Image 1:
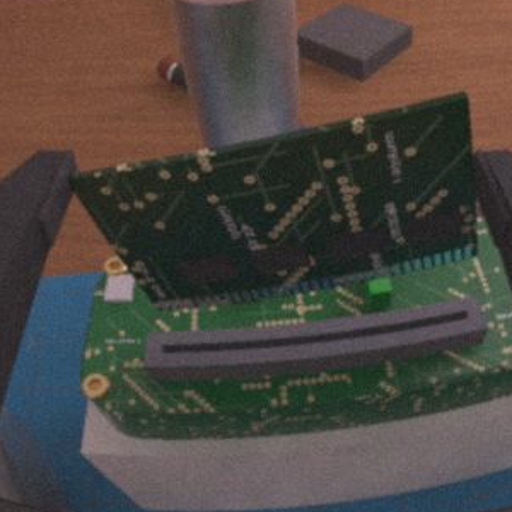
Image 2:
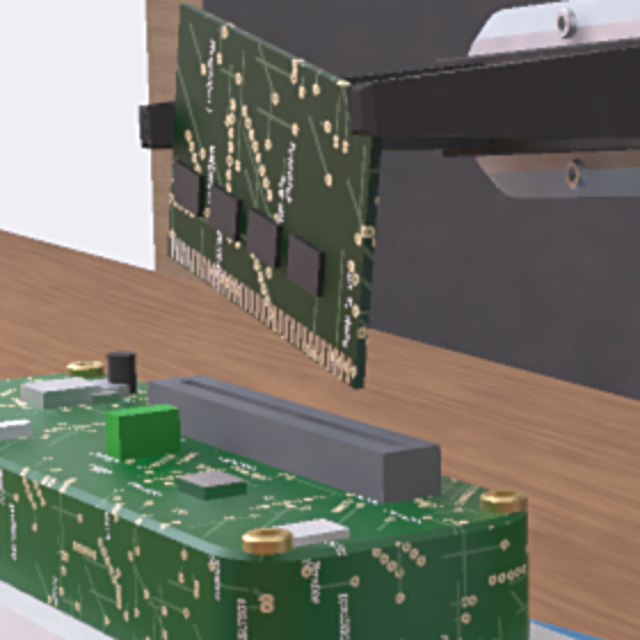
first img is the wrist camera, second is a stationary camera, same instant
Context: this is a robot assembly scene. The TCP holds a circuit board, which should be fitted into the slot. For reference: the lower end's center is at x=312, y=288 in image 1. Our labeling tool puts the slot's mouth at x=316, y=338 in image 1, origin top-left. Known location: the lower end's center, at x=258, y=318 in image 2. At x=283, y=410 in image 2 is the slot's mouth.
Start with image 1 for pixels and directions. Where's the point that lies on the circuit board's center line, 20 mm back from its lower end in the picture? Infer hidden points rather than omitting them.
x=287, y=227
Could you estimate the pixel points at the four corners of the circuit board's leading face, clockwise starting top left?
x=165, y=305, x=470, y=251, x=472, y=257, x=164, y=311
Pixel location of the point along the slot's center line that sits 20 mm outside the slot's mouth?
x=312, y=286
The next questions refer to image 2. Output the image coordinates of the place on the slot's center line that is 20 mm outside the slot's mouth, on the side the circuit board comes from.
x=279, y=277
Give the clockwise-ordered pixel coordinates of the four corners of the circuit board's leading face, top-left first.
x=170, y=258, x=179, y=257, x=360, y=386, x=349, y=387
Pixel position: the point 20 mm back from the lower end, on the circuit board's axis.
x=266, y=187
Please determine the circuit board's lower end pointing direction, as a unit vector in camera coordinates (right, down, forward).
[-0.10, 0.96, 0.26]
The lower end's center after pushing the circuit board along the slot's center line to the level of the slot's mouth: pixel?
x=261, y=413
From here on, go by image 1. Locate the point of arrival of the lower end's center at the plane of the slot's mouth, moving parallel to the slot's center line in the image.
x=315, y=325
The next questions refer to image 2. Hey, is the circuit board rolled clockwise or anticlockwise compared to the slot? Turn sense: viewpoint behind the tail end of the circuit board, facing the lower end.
Clockwise
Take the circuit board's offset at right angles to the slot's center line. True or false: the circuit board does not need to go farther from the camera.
False
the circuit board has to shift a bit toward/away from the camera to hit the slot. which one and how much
away, 1 mm
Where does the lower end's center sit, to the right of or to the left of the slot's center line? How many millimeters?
3 mm left
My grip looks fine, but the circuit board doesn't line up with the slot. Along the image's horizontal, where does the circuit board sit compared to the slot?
To the left of it.
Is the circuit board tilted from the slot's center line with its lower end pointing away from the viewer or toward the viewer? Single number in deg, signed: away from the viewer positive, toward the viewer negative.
+9
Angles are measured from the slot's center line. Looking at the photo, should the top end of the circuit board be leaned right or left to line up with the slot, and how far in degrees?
Left, 5°
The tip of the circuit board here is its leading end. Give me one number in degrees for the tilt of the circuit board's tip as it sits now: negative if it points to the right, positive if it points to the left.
+5°
